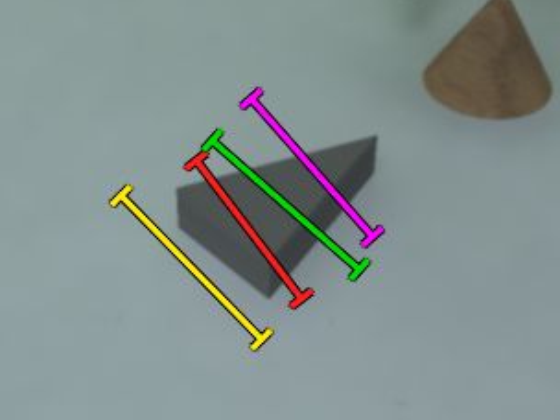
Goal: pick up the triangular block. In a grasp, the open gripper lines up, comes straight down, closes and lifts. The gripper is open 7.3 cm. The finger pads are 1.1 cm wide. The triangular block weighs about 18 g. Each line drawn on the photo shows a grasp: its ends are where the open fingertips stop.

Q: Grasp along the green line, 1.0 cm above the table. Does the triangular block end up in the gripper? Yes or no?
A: Yes
